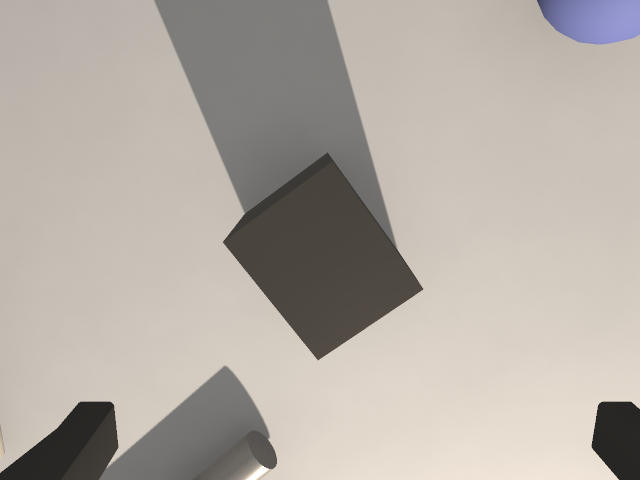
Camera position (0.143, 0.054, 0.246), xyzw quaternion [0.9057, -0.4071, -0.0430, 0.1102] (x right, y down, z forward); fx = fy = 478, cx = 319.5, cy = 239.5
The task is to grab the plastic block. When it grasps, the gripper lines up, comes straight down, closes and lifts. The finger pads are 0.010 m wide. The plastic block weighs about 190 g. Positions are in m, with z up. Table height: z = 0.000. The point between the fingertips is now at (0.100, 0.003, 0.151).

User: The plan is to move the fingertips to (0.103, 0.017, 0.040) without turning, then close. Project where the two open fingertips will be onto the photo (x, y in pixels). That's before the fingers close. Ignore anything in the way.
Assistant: (195, 251) and (436, 252)

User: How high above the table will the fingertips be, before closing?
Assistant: 0.040 m

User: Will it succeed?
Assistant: Yes.
